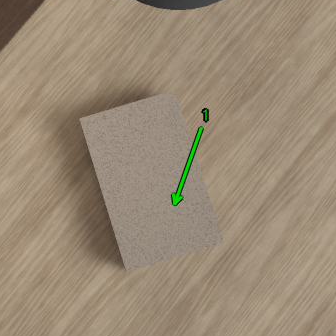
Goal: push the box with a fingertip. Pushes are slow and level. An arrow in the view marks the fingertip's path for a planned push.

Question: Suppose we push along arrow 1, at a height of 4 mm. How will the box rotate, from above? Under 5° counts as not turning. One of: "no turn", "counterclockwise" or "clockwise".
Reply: clockwise
